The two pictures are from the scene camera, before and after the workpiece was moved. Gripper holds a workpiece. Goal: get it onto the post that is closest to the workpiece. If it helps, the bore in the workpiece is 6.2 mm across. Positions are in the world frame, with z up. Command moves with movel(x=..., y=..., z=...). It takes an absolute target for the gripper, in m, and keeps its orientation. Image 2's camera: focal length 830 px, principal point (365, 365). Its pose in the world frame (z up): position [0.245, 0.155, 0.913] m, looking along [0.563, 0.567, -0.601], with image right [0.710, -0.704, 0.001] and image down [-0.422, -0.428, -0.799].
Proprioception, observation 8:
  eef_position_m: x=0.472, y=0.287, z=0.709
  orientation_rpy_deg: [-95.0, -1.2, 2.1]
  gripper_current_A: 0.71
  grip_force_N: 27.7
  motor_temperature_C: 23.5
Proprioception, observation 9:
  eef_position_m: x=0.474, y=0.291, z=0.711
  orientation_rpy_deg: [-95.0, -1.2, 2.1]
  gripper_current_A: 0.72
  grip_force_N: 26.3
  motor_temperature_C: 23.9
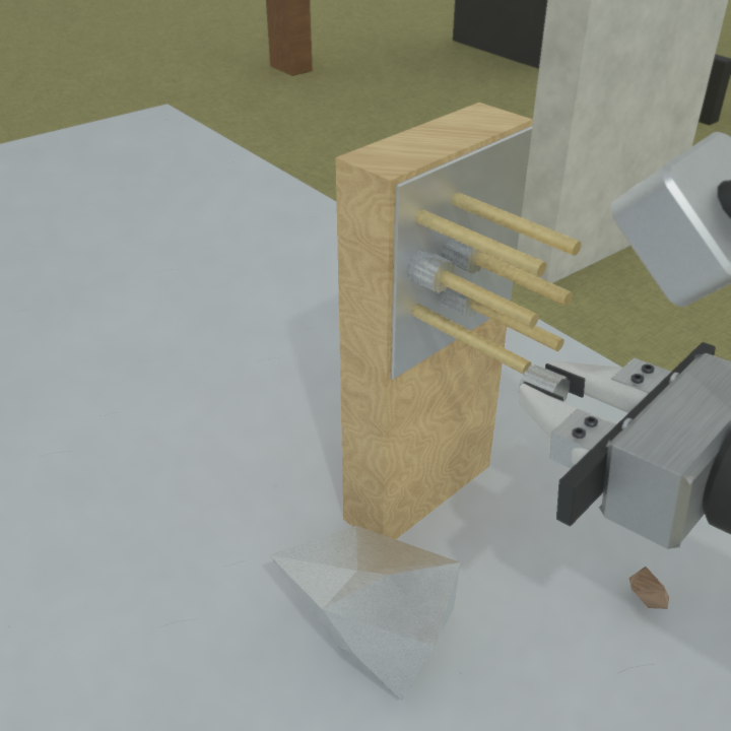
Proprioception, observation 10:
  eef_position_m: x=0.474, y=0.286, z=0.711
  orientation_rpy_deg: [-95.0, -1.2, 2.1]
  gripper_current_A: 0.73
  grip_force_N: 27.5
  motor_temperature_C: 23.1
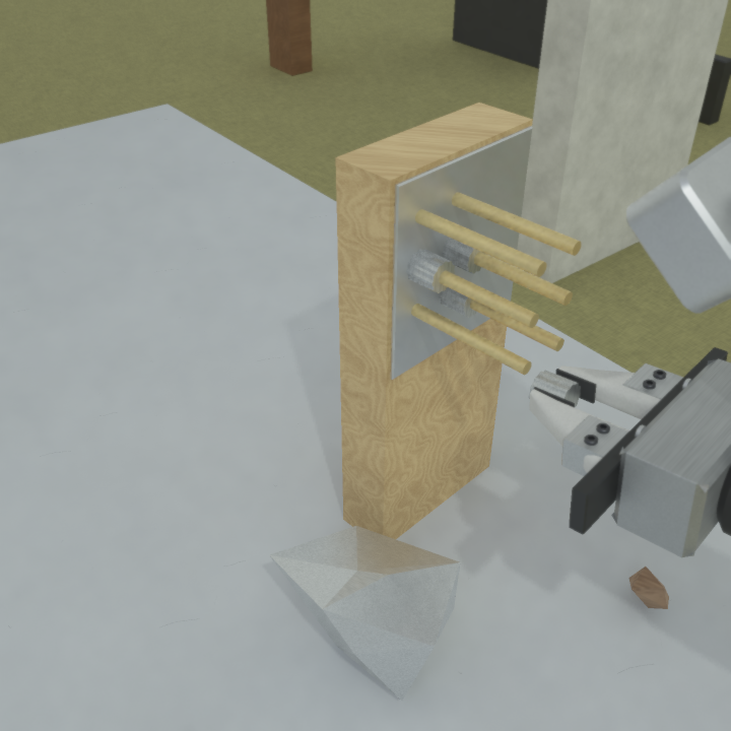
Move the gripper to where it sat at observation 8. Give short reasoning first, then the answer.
Now at x=0.474, y=0.286, z=0.711
Move by x=-0.002, y=0.001, z=-0.002
x: 0.474 - 0.002 = 0.472
y: 0.286 + 0.001 = 0.287
z: 0.711 - 0.002 = 0.709
Answer: movel(x=0.472, y=0.287, z=0.709)
